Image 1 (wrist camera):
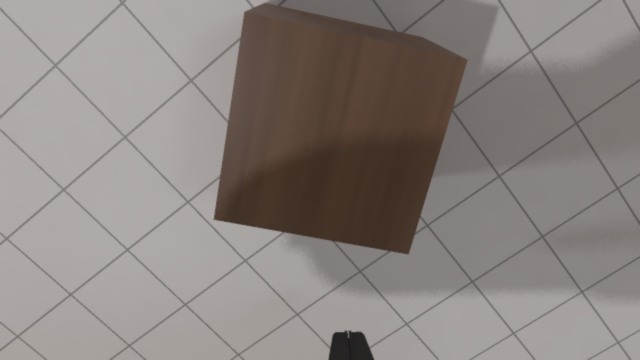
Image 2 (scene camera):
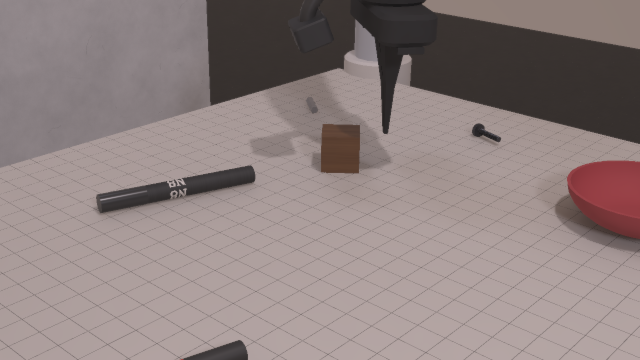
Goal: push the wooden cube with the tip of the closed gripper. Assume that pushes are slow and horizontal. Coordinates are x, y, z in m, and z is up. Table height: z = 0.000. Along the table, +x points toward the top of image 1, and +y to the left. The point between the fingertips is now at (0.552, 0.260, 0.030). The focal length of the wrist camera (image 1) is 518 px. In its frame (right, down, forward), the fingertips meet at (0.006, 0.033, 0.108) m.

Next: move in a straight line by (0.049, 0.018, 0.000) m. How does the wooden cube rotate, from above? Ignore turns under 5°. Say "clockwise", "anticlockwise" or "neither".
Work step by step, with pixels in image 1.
The push goes from (347, 338) to (249, 106).
In image 1, it goes mostly up.
The center of mass is at (330, 117). Projected to the push's height, it's at (332, 134).
The push's line passes left of the center of mass.
Pushing up, left of the center of mass, turns it clockwise.
Answer: clockwise

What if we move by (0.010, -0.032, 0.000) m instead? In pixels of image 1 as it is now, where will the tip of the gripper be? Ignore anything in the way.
(507, 295)
